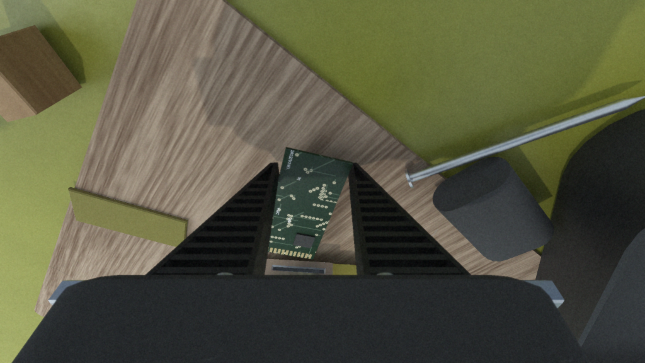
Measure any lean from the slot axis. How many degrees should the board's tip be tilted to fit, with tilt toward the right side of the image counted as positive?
15°
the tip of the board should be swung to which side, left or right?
right
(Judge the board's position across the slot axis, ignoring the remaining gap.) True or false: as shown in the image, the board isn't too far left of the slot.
False
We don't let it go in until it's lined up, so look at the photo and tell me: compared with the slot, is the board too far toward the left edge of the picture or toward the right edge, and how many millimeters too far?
Toward the left edge, 4.6 mm
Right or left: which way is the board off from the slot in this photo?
It's off to the left.
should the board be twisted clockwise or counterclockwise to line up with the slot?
clockwise
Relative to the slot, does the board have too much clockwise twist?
No.
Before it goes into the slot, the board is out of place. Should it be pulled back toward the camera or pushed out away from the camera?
Pulled back
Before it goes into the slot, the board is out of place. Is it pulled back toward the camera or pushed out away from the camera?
Pushed out
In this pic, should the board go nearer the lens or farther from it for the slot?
Nearer
